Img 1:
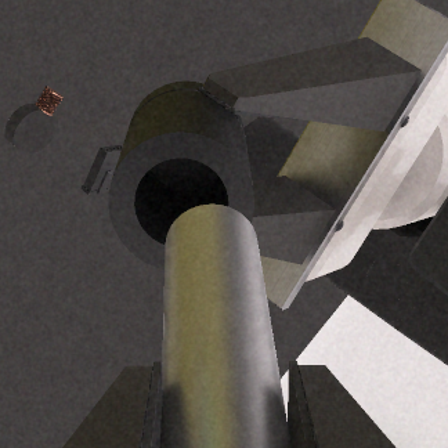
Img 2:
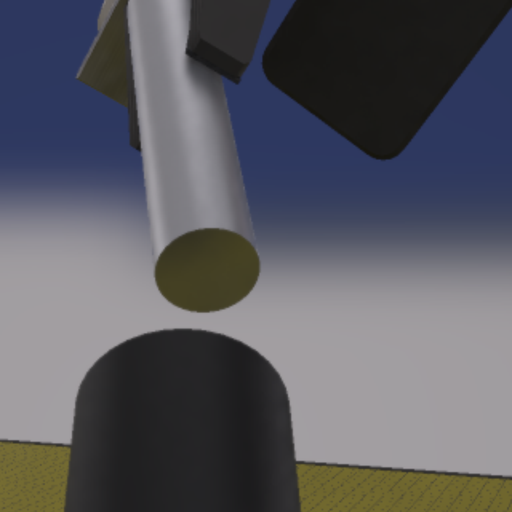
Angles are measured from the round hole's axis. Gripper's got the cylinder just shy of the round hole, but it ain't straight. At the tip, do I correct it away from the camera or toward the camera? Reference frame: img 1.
Away
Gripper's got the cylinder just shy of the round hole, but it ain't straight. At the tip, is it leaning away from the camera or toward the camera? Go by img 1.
Toward
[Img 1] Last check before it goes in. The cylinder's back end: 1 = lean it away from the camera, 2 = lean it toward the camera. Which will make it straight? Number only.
2
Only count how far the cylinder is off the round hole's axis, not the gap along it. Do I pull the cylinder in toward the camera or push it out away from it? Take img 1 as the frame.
Push it out away from the camera, 1.0 mm.
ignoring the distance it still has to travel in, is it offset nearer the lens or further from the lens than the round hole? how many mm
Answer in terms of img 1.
nearer the lens, 1.0 mm
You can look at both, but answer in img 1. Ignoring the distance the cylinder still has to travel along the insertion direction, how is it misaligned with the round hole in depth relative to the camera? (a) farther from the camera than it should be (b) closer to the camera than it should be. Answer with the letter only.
b
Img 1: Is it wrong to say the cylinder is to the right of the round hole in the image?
No
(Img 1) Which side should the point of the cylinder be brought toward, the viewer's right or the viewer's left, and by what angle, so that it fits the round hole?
The viewer's right, 2°
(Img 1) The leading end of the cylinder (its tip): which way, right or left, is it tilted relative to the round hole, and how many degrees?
Left, 2°
